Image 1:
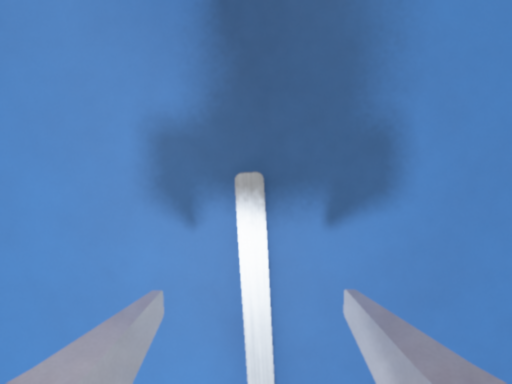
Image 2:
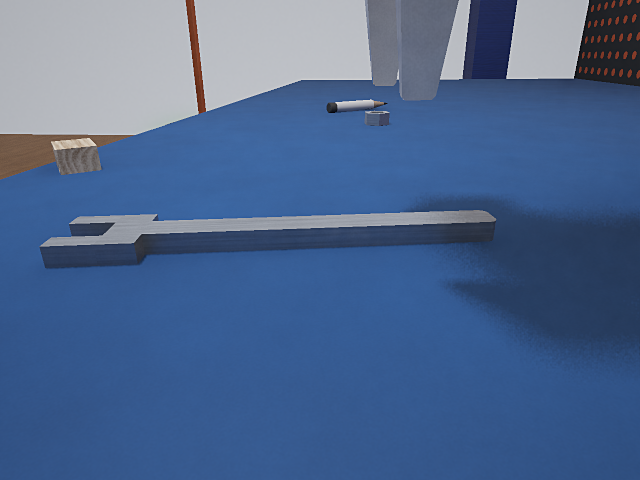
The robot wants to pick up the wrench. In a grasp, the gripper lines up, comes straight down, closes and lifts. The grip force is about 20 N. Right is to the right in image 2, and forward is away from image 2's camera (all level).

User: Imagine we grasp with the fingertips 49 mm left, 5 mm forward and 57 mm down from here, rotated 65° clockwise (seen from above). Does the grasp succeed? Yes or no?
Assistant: No
